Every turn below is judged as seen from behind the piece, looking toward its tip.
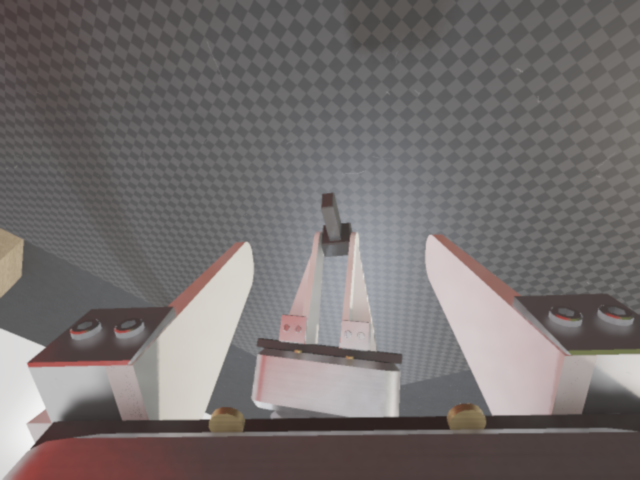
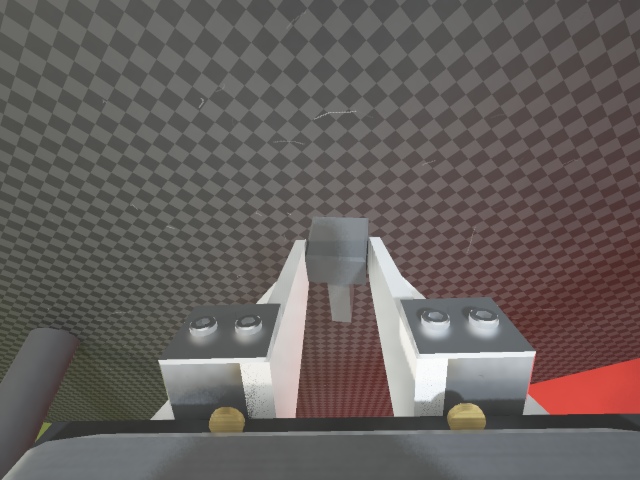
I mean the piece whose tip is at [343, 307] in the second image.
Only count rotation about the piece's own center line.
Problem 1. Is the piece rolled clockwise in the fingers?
Yes
